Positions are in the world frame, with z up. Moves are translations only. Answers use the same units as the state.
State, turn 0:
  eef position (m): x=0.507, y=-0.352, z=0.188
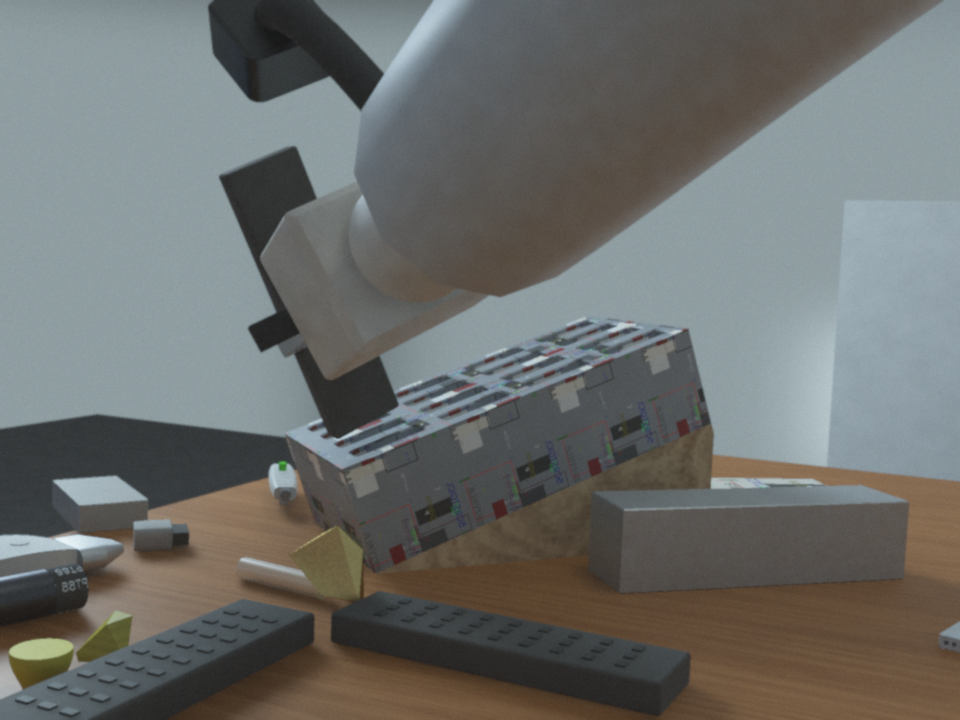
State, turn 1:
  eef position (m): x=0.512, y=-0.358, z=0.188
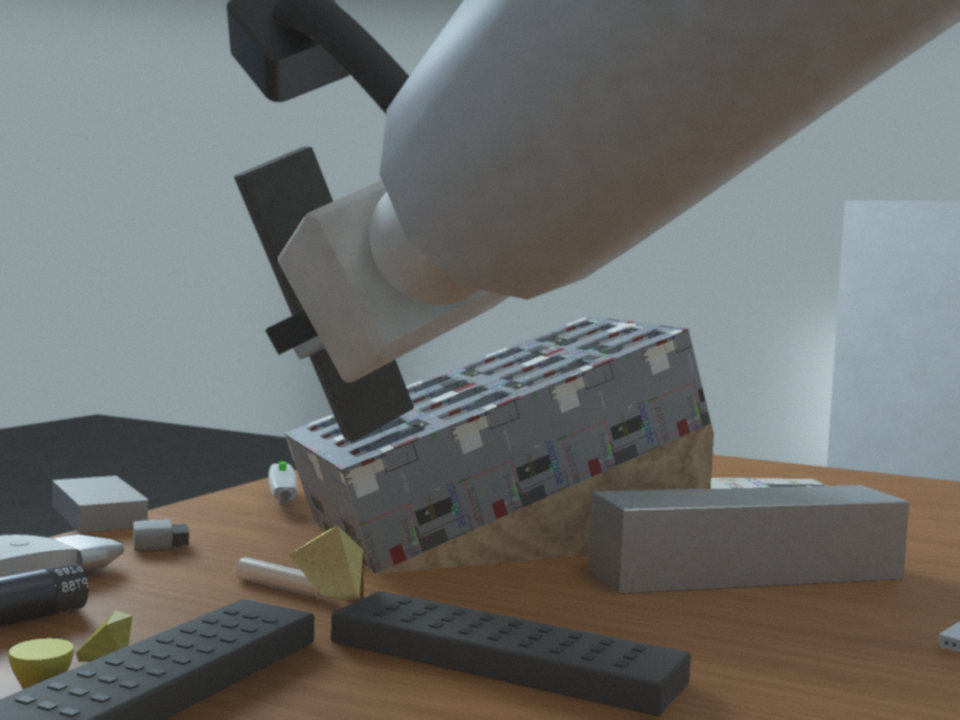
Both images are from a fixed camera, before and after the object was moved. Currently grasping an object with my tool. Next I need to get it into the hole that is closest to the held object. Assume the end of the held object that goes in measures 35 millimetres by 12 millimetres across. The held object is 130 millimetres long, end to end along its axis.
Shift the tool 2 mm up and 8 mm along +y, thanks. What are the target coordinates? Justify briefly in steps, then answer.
Now at x=0.512, y=-0.358, z=0.188
Move by x=0.000, y=0.008, z=0.002
x: 0.512 + 0.000 = 0.512
y: -0.358 + 0.008 = -0.350
z: 0.188 + 0.002 = 0.190
=> x=0.512, y=-0.350, z=0.190
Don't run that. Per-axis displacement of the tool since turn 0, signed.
x=0.005, y=-0.006, z=0.000
